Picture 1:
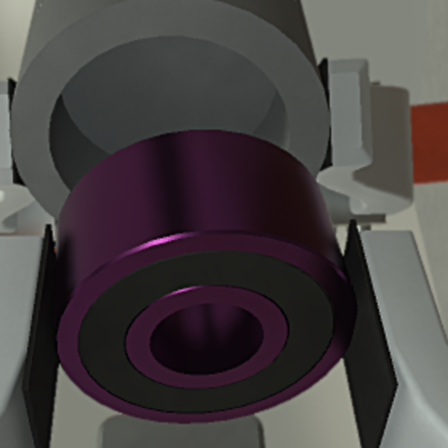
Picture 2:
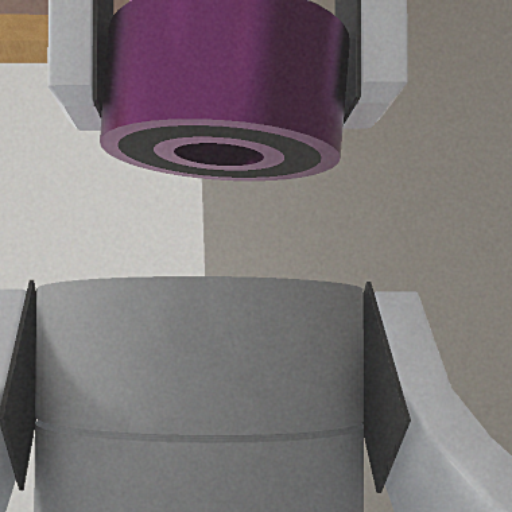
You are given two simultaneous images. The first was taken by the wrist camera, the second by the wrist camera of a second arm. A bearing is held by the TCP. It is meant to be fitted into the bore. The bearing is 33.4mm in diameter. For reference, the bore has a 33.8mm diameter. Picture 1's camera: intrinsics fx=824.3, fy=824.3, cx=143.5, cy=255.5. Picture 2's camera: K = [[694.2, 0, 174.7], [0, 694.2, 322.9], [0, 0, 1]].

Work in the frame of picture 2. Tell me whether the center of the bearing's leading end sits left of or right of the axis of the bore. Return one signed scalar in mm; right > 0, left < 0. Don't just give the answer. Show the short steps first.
Leading end at (218, 155), bore at (198, 292)
Gap along the axis ≈ 19.3 mm
Pushed straight in, it lands at (218, 291)
Its miss has a component of 19.0 px right
Scale that way ≈ 7.15 px/mm
Offset = 19.0 / 7.15 = 2.7 mm
Answer: 2.7
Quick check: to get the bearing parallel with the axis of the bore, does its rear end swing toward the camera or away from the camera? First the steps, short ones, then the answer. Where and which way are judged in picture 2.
Leading end at (218, 155)
10 mm back along its center line: (224, 84)
If it were straight, that would be at (219, 84)
The difference has a component of 0.8 px toward the camera
At about 2.67 px/mm, that's 0.8 / 2.67 = 0.3 mm
Its rear end leans asin(0.3 / 10) = 2° that way, so its leading end points away from the camera
Answer: away
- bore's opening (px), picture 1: (168, 144)
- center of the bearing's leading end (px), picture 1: (191, 238)
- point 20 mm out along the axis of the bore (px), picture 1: (170, 241)
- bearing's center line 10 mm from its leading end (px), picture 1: (200, 299)
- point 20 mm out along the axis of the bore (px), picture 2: (199, 150)
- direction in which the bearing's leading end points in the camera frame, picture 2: [-0.08, 1.00, 0.00]
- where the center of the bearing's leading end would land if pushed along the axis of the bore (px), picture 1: (187, 145)
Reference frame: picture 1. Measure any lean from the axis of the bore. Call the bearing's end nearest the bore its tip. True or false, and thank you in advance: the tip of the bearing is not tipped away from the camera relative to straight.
True
